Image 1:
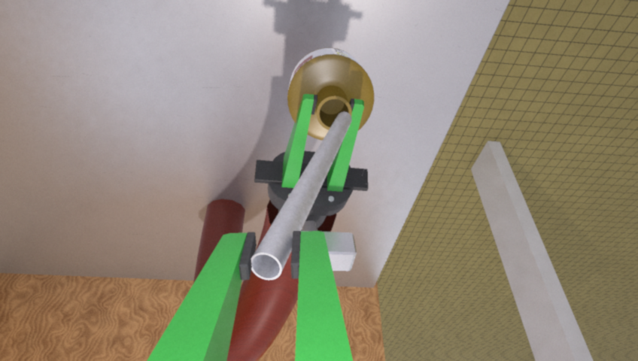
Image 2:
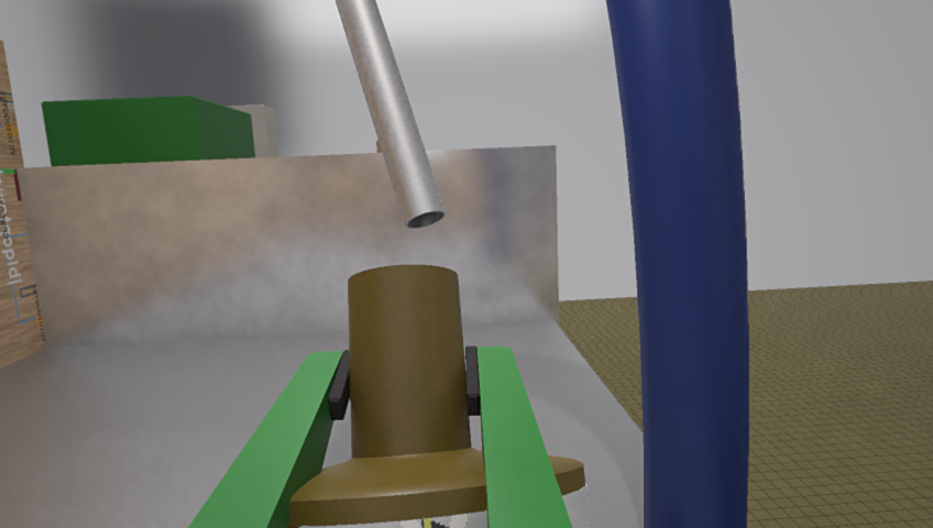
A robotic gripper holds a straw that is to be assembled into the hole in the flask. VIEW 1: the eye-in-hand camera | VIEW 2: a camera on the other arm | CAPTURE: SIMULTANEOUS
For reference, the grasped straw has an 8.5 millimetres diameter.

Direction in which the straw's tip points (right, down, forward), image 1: [0.21, -0.42, 0.88]
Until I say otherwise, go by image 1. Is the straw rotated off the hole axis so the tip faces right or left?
Right
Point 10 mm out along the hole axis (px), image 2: (401, 230)
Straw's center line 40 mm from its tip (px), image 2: (370, 48)
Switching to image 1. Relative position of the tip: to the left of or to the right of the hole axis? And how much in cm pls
Right, 0.5 cm
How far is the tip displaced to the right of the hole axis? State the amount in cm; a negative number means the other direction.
0.5
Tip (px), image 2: (425, 219)
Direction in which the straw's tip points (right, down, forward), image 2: [0.31, 0.92, -0.23]
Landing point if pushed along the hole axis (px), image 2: (429, 278)
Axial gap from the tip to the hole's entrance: 1.2 cm
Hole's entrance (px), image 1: (334, 113)
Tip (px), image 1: (344, 119)
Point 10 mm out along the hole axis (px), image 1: (335, 118)
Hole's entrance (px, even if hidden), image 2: (403, 280)
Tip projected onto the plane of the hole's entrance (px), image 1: (342, 113)
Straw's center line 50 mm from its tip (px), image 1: (327, 151)
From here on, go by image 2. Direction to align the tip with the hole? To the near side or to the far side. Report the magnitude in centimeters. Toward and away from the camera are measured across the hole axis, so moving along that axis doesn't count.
0.0 cm
